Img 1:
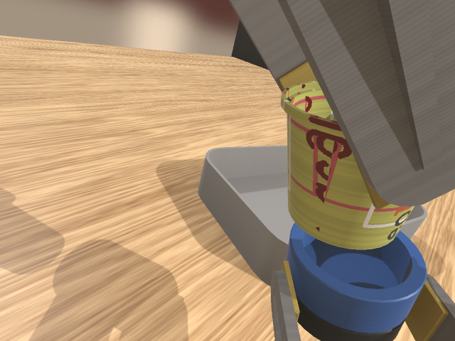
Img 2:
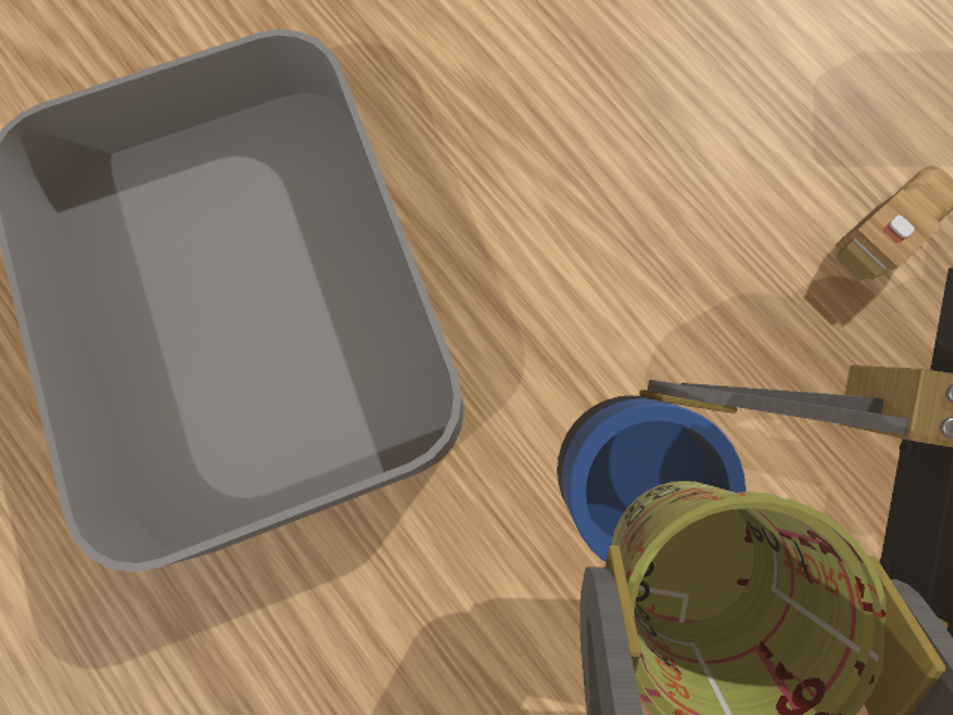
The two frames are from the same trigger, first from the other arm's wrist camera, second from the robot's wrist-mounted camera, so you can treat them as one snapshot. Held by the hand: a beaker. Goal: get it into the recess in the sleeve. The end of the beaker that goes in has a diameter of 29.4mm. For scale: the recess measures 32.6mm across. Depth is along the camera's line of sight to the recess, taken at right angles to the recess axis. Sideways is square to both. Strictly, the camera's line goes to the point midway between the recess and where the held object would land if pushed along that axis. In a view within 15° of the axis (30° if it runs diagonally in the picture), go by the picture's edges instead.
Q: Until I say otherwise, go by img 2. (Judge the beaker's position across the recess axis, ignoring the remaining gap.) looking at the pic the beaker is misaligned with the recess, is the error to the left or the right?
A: to the right
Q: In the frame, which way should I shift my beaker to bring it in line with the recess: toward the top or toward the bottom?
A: top
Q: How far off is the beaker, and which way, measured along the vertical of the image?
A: 8.7 mm toward the bottom
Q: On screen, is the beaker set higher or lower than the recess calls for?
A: lower
